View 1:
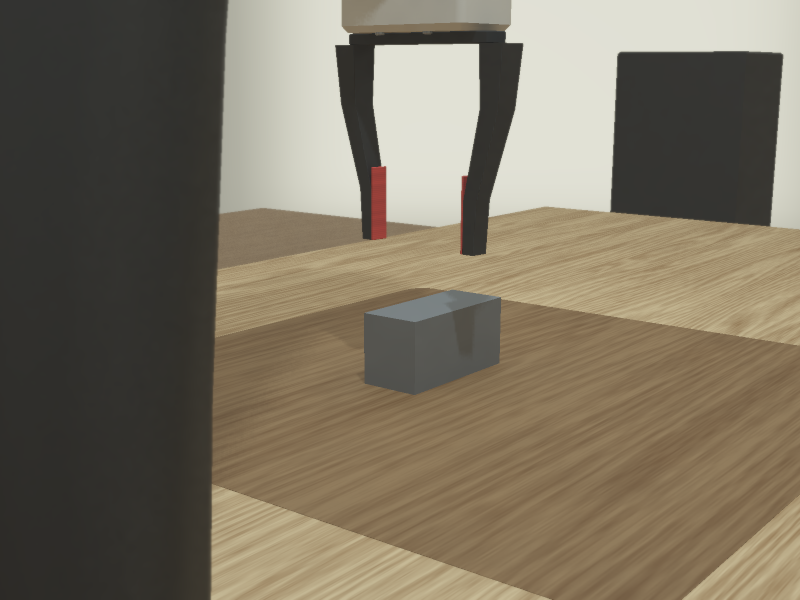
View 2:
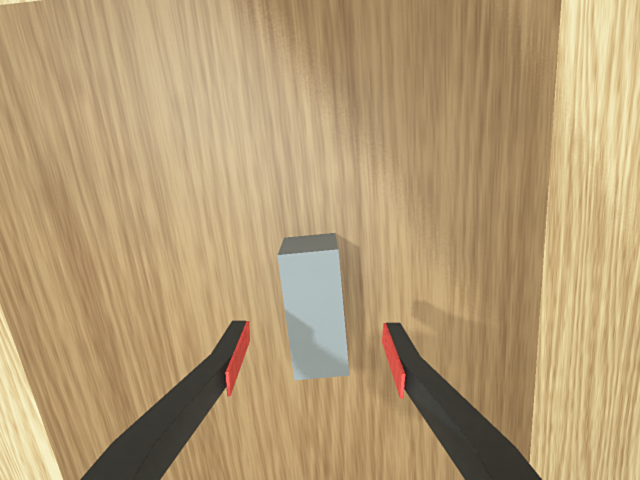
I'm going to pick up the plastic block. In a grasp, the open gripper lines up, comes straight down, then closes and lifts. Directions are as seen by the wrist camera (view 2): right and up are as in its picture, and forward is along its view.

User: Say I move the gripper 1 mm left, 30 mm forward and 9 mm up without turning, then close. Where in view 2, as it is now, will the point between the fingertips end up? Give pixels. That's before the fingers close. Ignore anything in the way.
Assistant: (315, 302)

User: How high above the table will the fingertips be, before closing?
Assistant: 42 mm

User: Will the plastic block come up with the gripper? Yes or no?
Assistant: No

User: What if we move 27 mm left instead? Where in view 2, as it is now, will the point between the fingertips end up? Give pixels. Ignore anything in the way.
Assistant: (261, 331)

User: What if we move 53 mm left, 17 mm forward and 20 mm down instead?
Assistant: (219, 359)

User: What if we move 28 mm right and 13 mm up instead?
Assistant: (372, 304)

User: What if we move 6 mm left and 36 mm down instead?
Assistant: (303, 404)

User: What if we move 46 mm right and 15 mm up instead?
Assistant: (409, 301)

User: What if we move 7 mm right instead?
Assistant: (329, 331)

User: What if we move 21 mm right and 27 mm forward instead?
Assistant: (353, 319)

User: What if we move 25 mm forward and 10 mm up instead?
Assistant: (316, 301)
